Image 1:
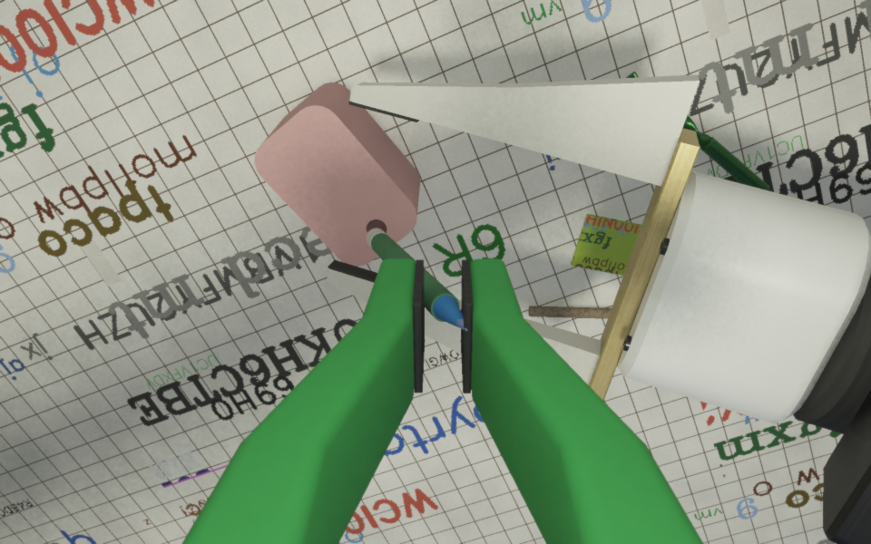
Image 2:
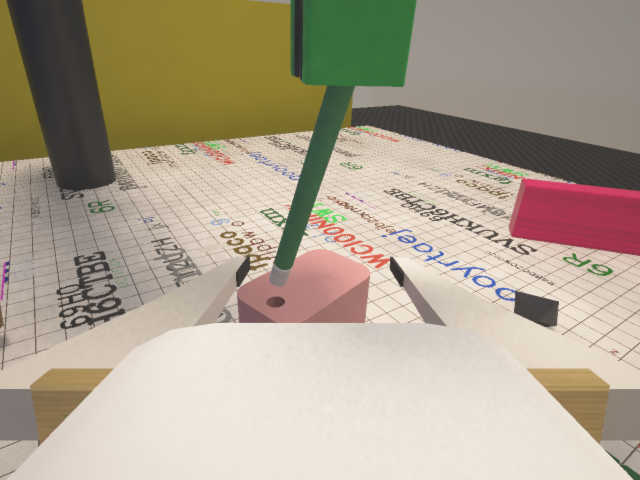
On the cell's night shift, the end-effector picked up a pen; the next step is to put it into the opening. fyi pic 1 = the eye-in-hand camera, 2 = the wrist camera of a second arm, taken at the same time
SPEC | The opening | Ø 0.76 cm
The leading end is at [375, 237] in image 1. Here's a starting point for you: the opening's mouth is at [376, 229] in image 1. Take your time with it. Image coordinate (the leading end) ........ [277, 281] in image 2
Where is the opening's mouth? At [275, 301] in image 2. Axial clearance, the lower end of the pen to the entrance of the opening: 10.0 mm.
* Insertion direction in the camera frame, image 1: [0.01, -0.45, 0.89]

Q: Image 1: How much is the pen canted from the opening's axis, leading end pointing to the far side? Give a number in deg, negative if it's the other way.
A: 16
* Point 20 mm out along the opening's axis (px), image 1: [371, 251]
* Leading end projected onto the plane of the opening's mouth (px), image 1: [377, 226]

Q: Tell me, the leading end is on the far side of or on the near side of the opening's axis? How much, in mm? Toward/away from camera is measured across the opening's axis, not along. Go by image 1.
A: 1.0 mm to the near side

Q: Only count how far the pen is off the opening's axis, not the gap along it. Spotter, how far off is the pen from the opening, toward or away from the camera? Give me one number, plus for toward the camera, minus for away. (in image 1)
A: +1.0 mm
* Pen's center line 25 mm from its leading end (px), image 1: [390, 252]
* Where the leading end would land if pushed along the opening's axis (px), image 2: [277, 302]
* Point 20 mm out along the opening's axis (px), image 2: [274, 258]
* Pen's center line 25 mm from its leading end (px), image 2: [292, 234]

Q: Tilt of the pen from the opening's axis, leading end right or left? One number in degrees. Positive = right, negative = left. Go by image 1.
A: -13
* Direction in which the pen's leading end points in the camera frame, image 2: [-0.28, 0.72, 0.63]
